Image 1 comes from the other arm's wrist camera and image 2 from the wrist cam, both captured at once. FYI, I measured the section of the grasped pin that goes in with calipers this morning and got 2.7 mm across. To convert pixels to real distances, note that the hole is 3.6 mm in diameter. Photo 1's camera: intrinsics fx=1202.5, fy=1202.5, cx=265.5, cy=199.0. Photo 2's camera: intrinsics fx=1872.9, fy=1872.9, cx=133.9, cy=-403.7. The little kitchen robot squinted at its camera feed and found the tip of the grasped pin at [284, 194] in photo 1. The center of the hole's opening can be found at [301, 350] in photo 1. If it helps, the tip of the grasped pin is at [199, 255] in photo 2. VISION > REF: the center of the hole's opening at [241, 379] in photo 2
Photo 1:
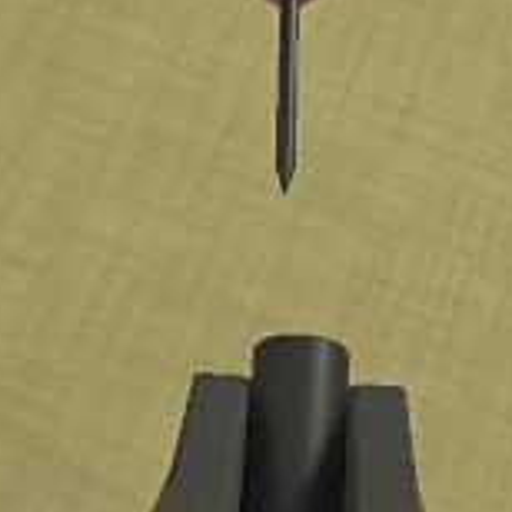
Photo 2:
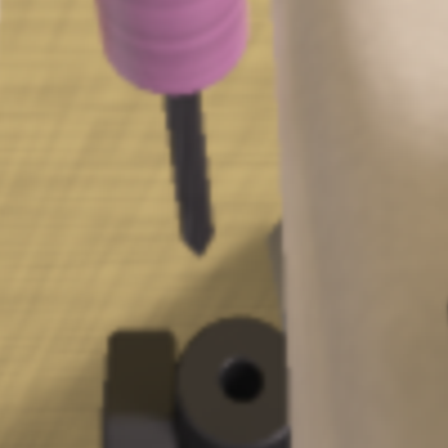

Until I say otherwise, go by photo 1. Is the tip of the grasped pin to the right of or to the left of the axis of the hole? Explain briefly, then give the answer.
Leading end at [284, 194], hole at [301, 350]
Gap along the axis ≈ 21.2 mm
Pushed straight in, it lands at [272, 352]
Its miss has a component of 28.8 px to the left
Scale that way ≈ 8.49 px/mm
Offset = 28.8 / 8.49 = 3.4 mm
So: left
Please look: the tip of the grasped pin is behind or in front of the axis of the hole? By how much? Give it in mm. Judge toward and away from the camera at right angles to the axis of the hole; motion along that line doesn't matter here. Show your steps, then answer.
Photo 1: leading end at [284, 194], hole at [301, 350]
Photo 2: leading end at [199, 255], hole at [241, 379]
Let g be the gap along the axis, d the offset away from photo 1's camera, and s the offset to the right in photo 1
s ≈ -3.4 mm
In photo 1 it looks 19.4 mm out along the axis: 0.93 g - 0.36 d = 19.4
In photo 2 it looks 8.8 mm out along the axis: 0.37 g + 0.92 d + 0.07 s = 8.8
Solving: g = 21.3 mm, d = 1.2 mm
So: behind, 1.2 mm
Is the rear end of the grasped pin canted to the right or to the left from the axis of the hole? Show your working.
Leading end at [284, 194]
20 mm back along its center line: [288, 63]
If it were straight, that would be at [294, 63]
The difference has a component of 6.6 px to the left
At about 7.44 px/mm, that's 6.6 / 7.44 = 0.9 mm
Its rear end leans asin(0.9 / 20) = 3° that way, so its leading end points to the right
So: left
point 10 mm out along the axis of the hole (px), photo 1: [306, 273]
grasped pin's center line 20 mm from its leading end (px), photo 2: [185, 128]
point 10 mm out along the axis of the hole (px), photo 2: [242, 330]
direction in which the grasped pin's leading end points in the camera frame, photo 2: [0.08, 0.70, 0.71]
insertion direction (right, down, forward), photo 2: [0.03, 0.70, 0.71]
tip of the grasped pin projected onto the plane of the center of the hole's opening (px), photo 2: [201, 366]
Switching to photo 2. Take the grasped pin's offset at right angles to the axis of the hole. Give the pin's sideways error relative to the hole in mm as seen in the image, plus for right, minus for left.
-3.4 mm
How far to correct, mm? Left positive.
-3.4 mm
